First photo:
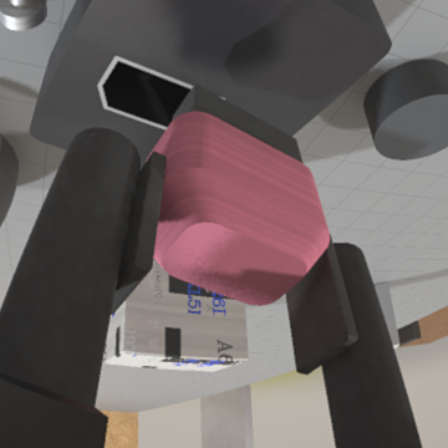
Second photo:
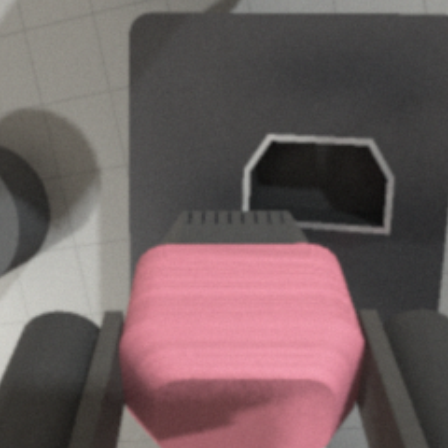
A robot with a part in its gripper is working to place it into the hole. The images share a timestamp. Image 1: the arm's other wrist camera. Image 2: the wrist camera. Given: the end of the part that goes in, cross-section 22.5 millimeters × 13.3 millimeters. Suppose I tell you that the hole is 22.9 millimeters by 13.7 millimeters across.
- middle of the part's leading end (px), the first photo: [228, 137]
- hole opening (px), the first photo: [155, 100]
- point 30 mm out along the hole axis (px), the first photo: [147, 233]
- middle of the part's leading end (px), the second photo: [235, 247]
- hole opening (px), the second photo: [316, 183]
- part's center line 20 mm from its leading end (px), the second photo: [239, 336]
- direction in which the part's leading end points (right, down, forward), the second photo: [-0.01, -0.46, 0.89]
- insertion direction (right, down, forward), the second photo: [0.20, -0.18, 0.96]
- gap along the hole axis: 11.1 mm
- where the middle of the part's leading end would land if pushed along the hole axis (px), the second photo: [246, 229]
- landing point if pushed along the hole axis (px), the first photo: [225, 94]
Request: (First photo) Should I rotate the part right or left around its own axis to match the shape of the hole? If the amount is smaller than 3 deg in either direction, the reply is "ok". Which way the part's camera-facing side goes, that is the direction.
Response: ok
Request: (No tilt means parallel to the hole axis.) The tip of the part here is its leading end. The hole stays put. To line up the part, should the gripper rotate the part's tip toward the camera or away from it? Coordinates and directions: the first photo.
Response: Rotate the tip 21° toward the camera.
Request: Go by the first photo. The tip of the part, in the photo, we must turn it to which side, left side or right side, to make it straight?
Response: left
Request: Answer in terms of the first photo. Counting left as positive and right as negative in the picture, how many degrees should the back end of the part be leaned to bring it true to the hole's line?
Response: -2°
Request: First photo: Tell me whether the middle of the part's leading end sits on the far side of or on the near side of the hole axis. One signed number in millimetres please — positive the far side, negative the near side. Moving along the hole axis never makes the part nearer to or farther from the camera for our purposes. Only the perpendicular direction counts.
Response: -2.1
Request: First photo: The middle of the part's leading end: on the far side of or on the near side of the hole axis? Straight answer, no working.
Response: near side
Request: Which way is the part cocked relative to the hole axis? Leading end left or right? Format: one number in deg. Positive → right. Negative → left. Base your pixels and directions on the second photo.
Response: -12
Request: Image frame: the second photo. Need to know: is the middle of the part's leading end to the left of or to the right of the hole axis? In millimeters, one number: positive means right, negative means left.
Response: -11.8
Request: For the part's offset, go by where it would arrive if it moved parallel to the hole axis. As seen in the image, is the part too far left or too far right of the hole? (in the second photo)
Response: Too far left
